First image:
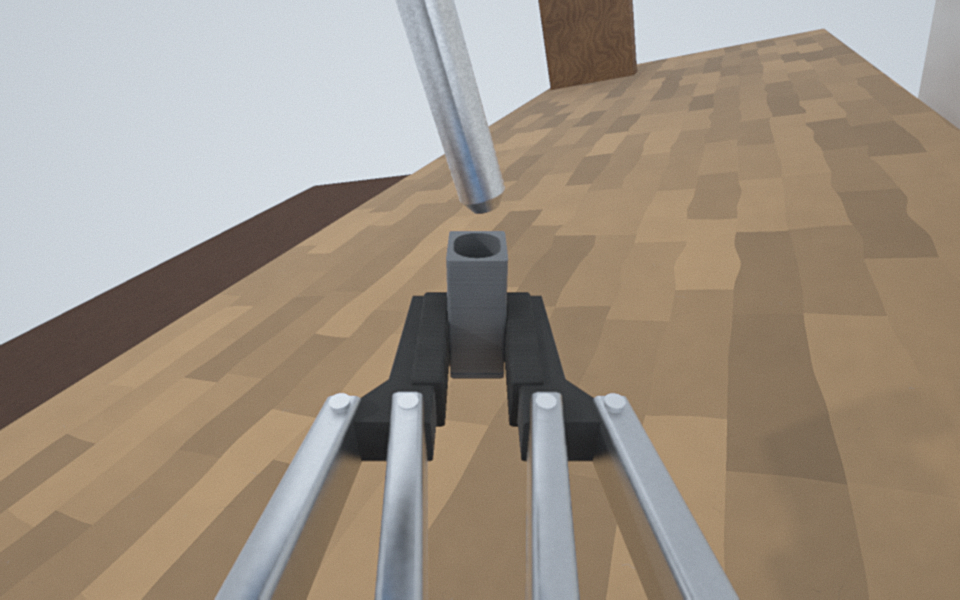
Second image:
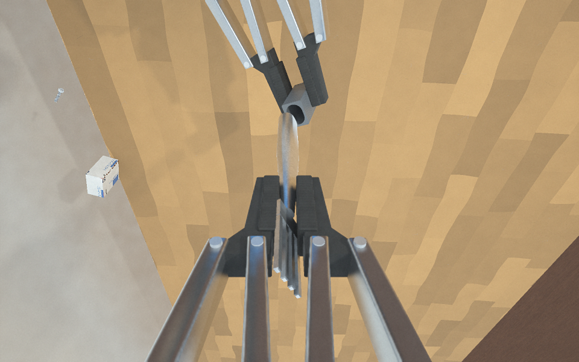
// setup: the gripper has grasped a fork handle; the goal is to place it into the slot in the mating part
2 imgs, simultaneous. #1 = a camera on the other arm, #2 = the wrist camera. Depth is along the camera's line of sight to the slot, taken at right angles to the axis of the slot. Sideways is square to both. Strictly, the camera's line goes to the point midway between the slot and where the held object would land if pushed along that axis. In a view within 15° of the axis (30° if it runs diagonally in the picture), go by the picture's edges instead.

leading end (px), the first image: (486, 206)
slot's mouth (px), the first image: (477, 244)
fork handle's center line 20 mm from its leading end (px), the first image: (462, 128)
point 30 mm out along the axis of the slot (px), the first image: (477, 130)
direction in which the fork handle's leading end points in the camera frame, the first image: [0.28, 0.82, 0.49]
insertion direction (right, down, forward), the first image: [0.00, 0.86, 0.52]
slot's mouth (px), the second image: (295, 114)
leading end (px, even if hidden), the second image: (287, 120)
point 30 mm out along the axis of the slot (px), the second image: (284, 135)
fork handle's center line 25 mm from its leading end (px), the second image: (287, 135)
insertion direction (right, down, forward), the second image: [0.26, -0.64, 0.72]
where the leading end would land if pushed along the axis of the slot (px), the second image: (291, 113)
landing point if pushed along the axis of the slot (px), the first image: (485, 248)

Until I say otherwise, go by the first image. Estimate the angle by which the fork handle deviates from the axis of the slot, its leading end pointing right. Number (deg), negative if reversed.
16

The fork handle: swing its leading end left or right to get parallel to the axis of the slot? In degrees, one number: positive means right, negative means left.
-16

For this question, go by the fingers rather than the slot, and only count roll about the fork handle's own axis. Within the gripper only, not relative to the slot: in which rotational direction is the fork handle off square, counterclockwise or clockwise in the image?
Counterclockwise

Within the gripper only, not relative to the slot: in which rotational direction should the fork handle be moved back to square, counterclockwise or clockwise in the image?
Clockwise

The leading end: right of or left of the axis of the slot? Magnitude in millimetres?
2 mm right

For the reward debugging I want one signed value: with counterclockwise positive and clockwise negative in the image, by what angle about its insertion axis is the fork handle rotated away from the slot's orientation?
5°

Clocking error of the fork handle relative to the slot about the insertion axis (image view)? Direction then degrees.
CCW 5 deg

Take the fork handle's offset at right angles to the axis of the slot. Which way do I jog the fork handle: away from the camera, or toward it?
away

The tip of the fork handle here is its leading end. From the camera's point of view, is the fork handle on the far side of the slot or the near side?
The near side

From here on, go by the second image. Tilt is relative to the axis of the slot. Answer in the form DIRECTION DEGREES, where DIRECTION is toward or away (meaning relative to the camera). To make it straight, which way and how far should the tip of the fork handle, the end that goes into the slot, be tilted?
toward 12
